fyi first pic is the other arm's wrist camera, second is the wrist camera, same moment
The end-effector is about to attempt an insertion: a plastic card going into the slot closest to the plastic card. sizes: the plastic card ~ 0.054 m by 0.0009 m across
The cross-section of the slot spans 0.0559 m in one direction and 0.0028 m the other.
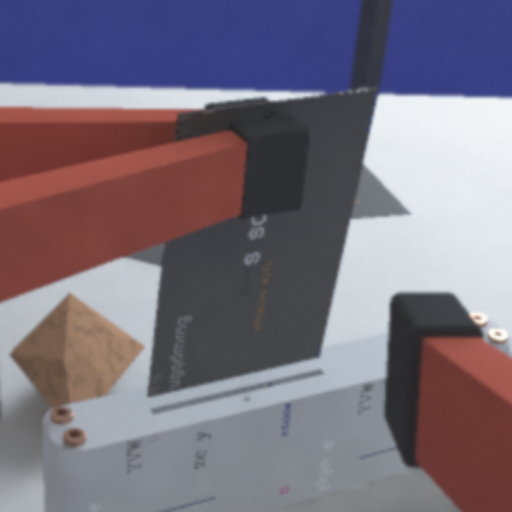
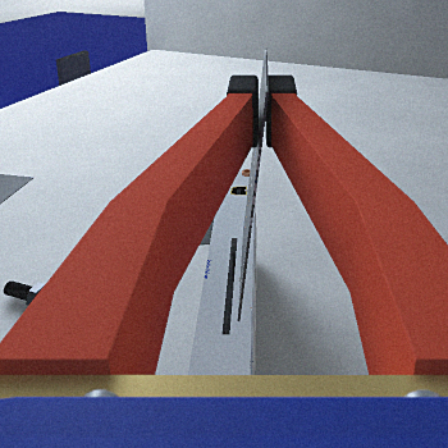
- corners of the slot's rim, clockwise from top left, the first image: x=149, y=408, x=320, y=368, x=325, y=374, x=153, y=414
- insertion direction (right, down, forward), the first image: [-0.06, 0.86, 0.50]

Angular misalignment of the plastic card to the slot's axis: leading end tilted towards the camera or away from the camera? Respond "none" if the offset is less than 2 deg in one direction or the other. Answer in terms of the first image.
away

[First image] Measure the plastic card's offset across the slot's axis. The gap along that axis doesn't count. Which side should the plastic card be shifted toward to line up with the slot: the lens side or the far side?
the far side
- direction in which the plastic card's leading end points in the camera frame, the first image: [-0.10, 0.80, 0.59]
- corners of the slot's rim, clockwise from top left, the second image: x=231, y=238, x=237, y=238, x=229, y=334, x=222, y=334
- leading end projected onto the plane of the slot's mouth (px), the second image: x=242, y=287

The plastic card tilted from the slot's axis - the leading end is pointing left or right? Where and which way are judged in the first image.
left

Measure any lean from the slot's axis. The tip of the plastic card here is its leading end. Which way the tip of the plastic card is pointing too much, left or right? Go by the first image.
It points too much to the left.
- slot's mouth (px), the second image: x=230, y=279
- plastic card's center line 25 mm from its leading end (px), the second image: x=248, y=215

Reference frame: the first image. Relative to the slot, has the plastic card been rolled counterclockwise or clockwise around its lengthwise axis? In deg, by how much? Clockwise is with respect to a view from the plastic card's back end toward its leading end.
0 deg
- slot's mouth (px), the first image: x=240, y=390
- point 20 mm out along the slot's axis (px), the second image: x=229, y=239
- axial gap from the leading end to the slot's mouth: 9 mm
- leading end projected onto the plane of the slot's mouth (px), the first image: x=233, y=404
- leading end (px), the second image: x=241, y=268
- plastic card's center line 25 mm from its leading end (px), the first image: x=248, y=305
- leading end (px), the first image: x=236, y=376
